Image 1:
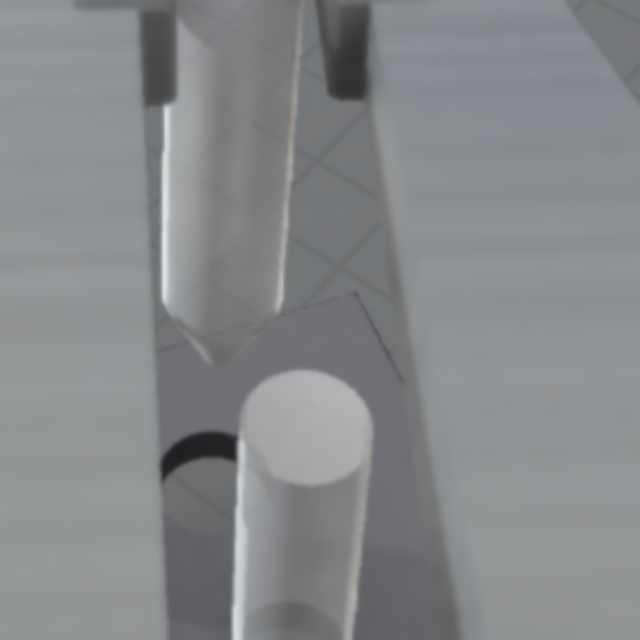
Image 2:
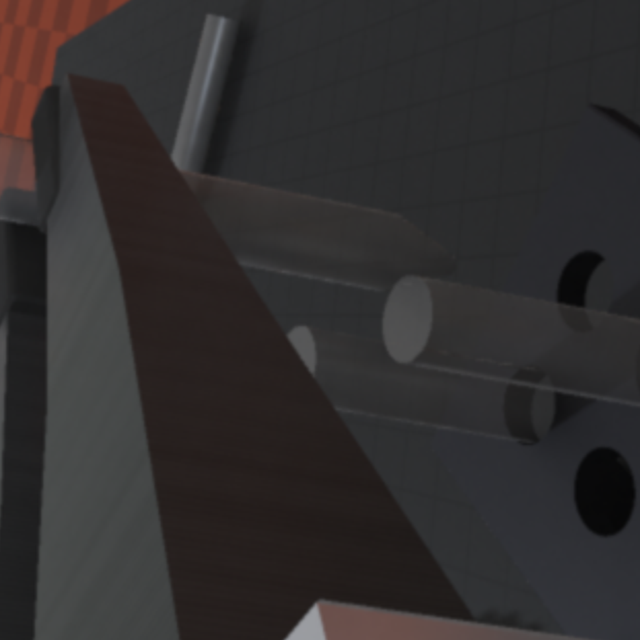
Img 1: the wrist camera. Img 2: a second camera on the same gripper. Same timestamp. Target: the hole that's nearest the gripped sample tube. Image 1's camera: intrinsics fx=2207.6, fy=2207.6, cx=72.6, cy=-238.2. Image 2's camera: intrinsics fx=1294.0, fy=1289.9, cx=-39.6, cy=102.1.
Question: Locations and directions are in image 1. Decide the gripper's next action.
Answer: It's lined up and straight, so push it straight in.
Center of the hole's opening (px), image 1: (214, 482)
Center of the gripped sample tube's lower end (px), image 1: (219, 354)
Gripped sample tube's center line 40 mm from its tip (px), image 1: (233, 20)
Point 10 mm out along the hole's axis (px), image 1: (215, 415)
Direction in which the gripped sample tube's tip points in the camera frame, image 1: [0.02, 0.76, 0.65]
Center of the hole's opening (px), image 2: (584, 290)
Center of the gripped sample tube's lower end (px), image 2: (450, 264)
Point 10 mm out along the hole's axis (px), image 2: (514, 276)
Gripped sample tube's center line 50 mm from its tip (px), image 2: (66, 189)
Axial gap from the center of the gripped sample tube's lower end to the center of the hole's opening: 19 mm
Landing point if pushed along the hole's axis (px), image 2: (586, 291)
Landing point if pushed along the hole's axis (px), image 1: (216, 484)
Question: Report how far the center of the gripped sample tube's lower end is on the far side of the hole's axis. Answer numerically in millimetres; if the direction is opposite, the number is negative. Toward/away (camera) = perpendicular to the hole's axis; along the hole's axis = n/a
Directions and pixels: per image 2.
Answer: 0
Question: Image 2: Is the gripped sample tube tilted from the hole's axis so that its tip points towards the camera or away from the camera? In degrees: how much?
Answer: Away, 1.1 degrees
